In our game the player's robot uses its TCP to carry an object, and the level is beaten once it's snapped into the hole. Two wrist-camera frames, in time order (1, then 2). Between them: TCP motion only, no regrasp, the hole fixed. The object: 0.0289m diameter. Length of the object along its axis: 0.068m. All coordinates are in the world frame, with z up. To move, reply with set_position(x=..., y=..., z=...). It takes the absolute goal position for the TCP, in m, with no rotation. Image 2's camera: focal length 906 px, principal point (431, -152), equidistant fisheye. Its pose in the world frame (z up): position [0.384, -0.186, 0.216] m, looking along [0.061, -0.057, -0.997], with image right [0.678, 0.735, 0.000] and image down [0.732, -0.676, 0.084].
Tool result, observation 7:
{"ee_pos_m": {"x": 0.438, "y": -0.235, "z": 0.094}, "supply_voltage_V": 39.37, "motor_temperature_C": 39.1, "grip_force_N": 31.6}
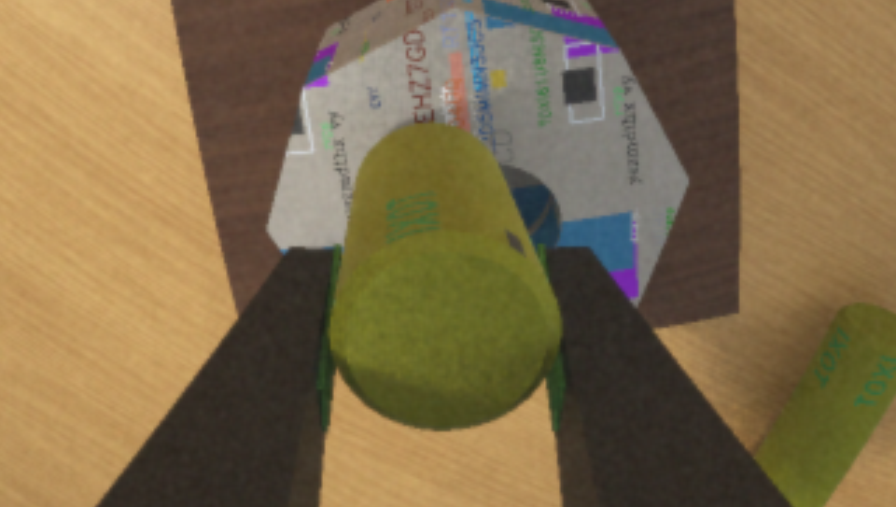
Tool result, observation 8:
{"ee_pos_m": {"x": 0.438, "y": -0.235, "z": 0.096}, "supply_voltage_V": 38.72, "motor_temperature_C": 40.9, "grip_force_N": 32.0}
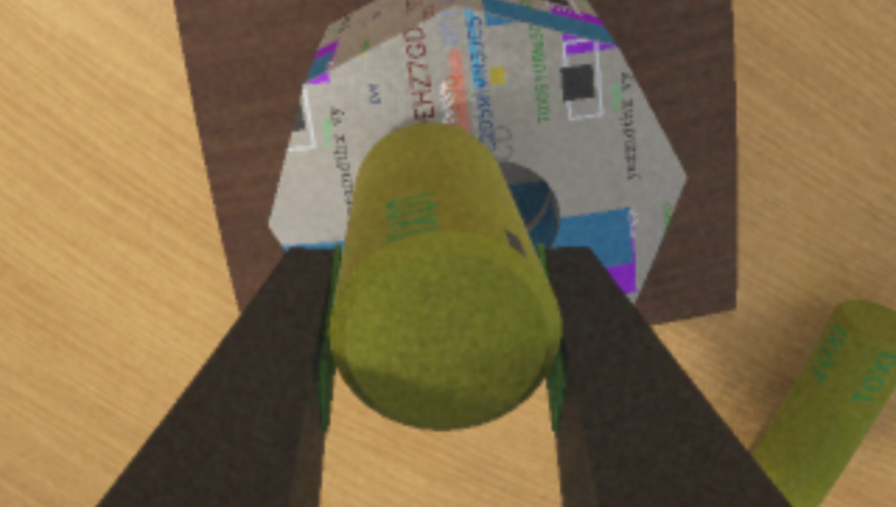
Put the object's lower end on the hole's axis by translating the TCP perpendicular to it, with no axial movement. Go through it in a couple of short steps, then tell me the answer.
Now at {"x": 0.438, "y": -0.235, "z": 0.096}
Move by {"x": 0.017, "y": 0.001, "z": 0.000}
x: 0.438 + 0.017 = 0.455
y: -0.235 + 0.001 = -0.234
z: 0.096 + 0.000 = 0.096
=> set_position(x=0.455, y=-0.234, z=0.096)
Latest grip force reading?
32.0 N
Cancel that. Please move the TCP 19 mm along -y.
set_position(x=0.438, y=-0.254, z=0.096)
